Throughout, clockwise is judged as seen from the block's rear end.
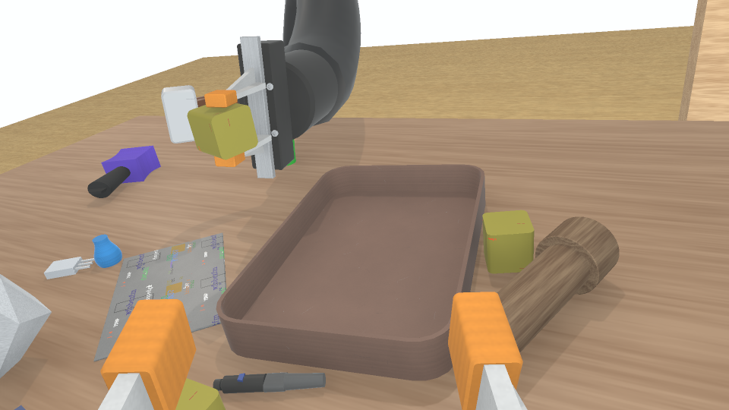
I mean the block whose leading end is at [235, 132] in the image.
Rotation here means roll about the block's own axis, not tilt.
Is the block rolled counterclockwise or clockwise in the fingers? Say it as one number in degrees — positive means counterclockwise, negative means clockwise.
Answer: -8
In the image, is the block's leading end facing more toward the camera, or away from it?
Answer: Toward
